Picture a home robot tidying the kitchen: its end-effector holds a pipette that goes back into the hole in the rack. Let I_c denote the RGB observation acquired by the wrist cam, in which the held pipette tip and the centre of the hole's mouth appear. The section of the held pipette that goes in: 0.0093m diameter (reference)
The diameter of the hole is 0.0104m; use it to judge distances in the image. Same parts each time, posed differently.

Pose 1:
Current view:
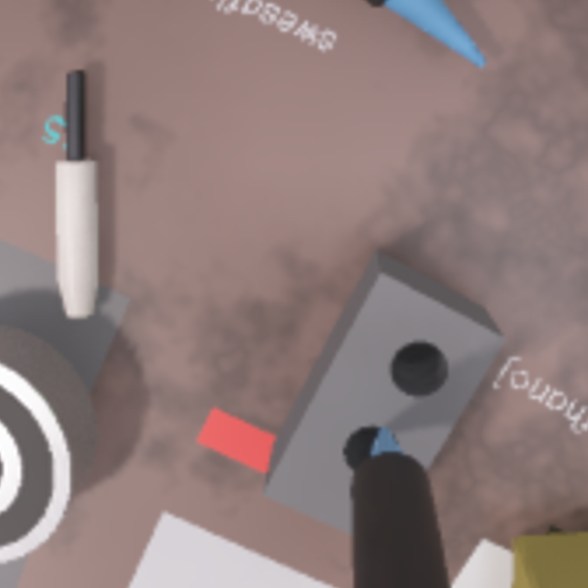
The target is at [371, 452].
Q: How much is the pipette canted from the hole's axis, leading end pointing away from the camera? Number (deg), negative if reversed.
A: -2
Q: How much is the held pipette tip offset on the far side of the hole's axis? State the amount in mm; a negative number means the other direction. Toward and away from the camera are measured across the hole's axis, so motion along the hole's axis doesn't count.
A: -4

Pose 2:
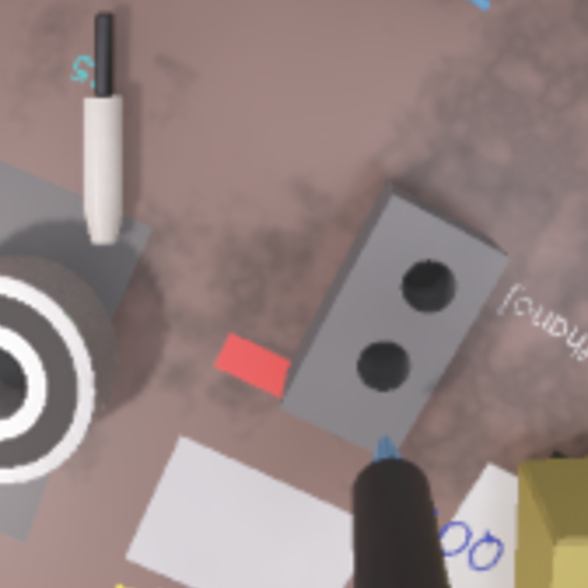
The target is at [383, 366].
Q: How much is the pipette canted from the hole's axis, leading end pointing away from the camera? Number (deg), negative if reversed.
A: 0
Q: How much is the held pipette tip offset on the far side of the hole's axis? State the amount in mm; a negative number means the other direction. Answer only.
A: 9
